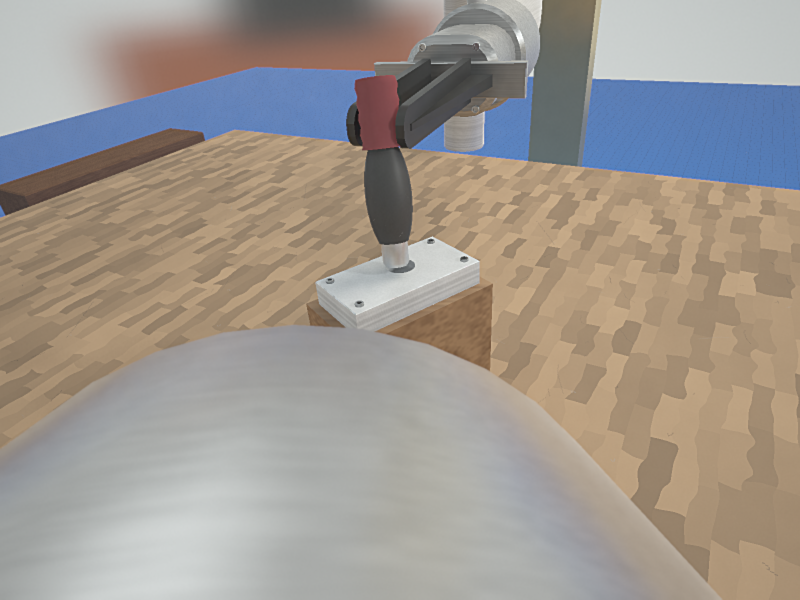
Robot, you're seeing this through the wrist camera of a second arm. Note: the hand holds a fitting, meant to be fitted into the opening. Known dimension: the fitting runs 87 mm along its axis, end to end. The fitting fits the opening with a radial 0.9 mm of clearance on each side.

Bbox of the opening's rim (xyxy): [385, 258, 415, 273]
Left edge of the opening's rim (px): (385, 266)
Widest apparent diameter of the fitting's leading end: 22 px
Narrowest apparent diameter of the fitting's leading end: 5 px

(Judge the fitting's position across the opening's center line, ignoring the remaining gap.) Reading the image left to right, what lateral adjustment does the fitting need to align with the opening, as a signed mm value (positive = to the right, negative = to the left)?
+2 mm
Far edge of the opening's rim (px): (399, 258)
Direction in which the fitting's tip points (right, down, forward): [0.11, 0.95, 0.29]

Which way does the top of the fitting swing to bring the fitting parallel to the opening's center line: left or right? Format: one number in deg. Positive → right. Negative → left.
+2

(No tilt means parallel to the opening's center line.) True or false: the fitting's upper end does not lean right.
true

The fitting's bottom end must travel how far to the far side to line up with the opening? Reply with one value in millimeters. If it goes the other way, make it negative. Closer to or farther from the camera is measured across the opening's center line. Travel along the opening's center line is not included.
+5

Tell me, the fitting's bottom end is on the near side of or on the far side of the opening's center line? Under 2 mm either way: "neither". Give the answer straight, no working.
Near side

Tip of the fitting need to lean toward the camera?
No

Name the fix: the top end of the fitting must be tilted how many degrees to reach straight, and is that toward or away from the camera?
15 degrees toward the camera
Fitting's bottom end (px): (396, 265)
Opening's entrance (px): (400, 265)
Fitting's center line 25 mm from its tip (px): (390, 215)
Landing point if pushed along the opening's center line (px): (397, 271)
